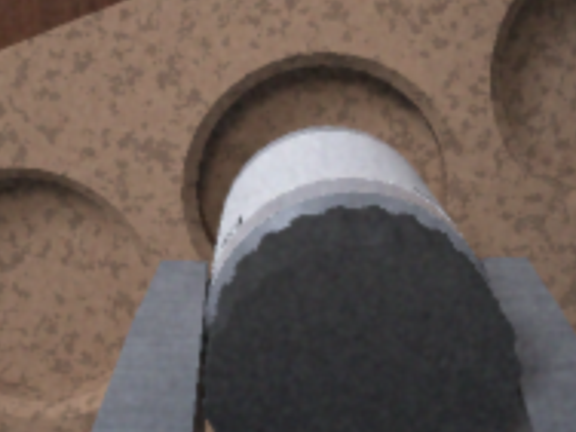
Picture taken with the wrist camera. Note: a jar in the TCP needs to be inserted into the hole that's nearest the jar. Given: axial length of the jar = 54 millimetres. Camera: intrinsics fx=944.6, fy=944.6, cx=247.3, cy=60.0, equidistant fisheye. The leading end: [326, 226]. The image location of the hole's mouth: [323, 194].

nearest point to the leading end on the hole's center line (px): [324, 198]
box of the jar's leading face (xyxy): [236, 138, 414, 309]
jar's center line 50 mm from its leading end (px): [360, 375]
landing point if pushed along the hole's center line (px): [325, 221]
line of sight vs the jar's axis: 16 degrees
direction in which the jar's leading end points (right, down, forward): [0.02, -0.10, 1.00]
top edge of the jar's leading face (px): [327, 138]
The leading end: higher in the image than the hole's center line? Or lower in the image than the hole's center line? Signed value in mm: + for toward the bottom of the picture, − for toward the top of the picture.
4.0
